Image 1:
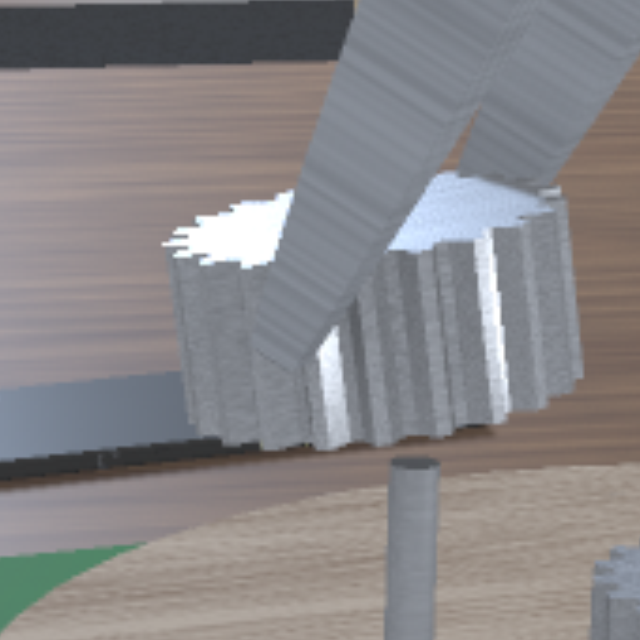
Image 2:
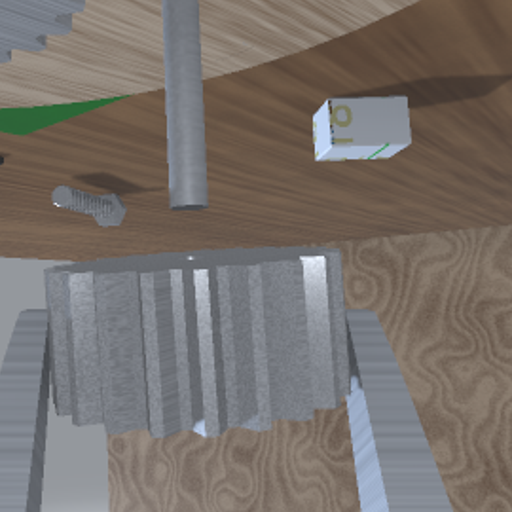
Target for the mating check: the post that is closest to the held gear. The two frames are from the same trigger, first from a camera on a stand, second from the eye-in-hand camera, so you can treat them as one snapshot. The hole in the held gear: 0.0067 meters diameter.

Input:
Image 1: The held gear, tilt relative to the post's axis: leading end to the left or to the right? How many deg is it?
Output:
right, 8.3°

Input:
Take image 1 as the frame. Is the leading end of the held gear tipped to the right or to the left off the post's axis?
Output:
right

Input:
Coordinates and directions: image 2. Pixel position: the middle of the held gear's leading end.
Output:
(190, 258)

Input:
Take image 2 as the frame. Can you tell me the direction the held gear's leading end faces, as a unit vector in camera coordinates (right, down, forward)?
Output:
[-0.07, -1.00, 0.01]

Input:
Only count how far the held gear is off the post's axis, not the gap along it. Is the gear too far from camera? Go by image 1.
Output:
Yes

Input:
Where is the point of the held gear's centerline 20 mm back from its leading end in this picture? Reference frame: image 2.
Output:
(198, 374)

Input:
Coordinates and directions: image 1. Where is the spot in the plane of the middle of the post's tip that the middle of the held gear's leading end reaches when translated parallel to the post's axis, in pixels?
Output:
(383, 458)

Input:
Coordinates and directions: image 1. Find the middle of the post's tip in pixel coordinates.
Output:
(414, 462)

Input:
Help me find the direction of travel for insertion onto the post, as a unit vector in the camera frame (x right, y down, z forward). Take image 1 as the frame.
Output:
[-0.02, 0.93, 0.38]

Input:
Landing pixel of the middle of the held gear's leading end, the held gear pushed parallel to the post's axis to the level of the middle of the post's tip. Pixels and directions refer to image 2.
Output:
(188, 211)

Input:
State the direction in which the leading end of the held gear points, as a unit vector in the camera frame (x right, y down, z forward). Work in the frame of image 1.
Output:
[0.13, 0.93, 0.35]

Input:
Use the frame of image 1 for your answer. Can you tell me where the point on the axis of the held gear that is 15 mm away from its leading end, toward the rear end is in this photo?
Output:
(371, 278)

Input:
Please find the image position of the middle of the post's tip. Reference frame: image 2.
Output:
(189, 207)

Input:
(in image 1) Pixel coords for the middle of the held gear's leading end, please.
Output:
(385, 395)

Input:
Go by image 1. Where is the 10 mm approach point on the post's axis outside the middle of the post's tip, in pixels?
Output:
(417, 384)

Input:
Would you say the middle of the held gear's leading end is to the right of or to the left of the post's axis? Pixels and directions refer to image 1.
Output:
left

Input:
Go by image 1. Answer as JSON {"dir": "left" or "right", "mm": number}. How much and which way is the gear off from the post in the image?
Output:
{"dir": "left", "mm": 4}

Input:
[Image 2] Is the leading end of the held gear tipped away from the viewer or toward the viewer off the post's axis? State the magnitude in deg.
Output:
toward, 8.2°

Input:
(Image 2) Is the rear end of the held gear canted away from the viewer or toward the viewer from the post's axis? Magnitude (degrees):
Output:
away, 8.2°
